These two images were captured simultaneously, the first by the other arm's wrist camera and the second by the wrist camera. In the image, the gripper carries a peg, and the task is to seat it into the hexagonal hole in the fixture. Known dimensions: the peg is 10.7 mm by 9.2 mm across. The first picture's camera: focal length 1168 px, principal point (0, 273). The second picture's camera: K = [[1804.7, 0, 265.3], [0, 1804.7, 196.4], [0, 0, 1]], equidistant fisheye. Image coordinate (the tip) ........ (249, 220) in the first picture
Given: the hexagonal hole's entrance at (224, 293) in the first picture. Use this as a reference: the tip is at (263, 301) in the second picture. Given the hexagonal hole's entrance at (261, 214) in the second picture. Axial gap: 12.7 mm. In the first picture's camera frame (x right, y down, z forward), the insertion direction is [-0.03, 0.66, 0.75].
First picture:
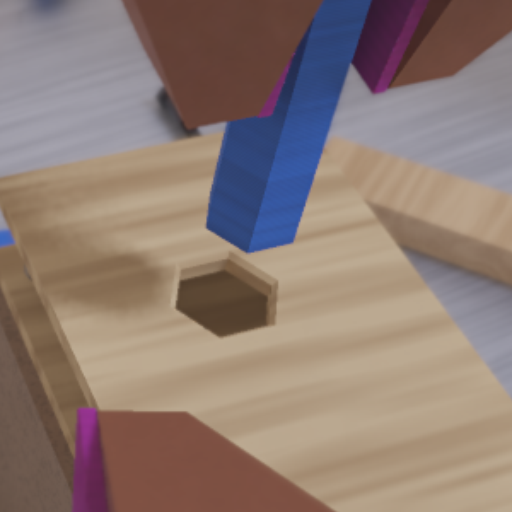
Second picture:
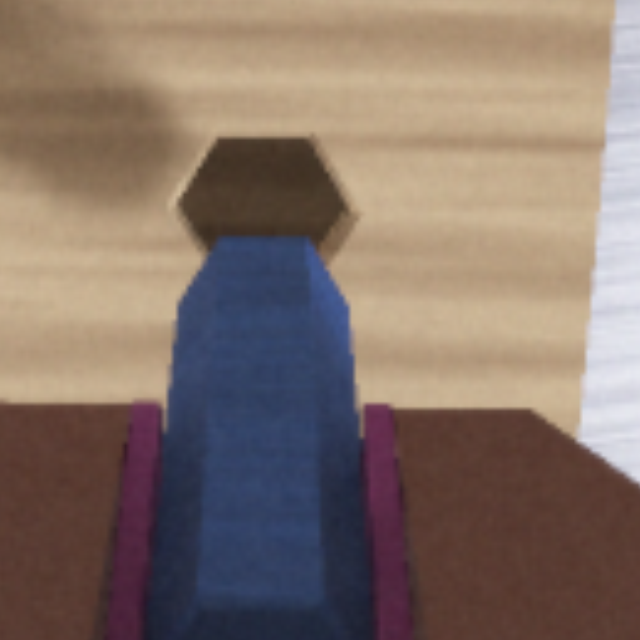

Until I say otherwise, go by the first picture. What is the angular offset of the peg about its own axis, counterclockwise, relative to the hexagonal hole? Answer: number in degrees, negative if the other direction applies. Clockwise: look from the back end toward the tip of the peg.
0
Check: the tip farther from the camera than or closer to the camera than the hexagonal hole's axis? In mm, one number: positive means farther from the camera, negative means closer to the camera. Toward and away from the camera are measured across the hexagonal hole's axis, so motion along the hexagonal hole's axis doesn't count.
-0.5
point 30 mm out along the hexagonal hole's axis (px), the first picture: (279, 91)
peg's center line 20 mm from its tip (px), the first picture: (290, 73)
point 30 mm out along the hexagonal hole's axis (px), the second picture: (259, 423)
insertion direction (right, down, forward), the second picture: [0.00, -0.37, 0.93]
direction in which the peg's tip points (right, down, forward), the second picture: [0.00, -0.37, 0.93]
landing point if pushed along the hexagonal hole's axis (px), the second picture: (264, 223)
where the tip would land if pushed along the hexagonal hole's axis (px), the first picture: (228, 297)
